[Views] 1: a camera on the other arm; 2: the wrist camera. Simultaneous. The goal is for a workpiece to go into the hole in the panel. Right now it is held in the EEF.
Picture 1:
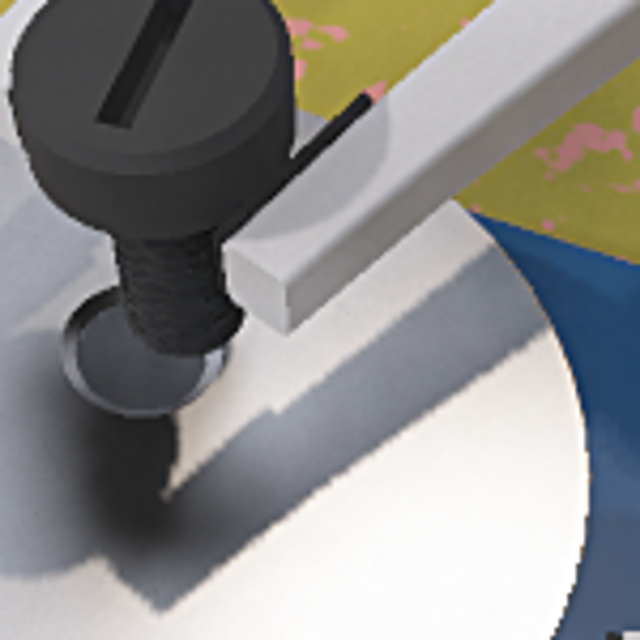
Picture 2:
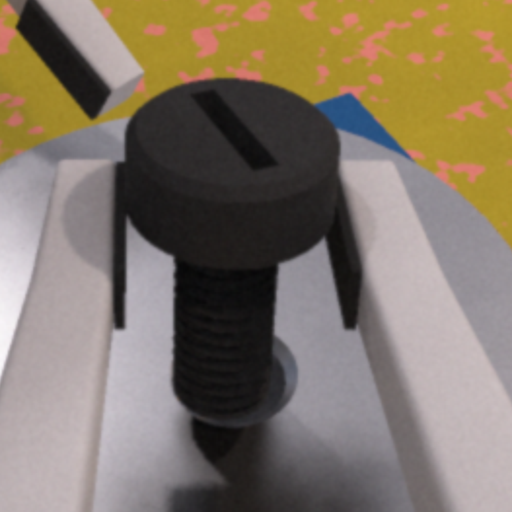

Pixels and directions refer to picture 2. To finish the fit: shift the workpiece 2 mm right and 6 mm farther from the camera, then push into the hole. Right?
No. Swing the workpiece's rear end 5° left and 6° closer to the camera, pivoting on its tip. Then make that move, and slide it straight in.
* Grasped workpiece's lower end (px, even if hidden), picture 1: (187,309)
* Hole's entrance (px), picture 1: (141,347)
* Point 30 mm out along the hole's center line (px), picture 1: (148,201)
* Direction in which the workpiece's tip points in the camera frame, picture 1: [0.11, 0.52, 0.85]
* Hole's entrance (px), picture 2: (233,372)
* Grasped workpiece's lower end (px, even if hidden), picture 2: (220,385)
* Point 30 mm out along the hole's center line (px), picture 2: (226,241)
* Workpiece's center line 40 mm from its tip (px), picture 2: (230,178)
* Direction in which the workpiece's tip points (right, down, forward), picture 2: [0.00, 0.89, 0.46]
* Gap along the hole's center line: 5 mm
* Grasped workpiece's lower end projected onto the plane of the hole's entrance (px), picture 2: (222,404)
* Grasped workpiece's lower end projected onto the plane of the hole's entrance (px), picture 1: (186,330)
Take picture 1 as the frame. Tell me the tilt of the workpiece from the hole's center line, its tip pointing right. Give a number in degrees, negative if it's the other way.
8
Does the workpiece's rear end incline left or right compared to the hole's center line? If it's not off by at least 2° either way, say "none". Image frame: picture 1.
Left
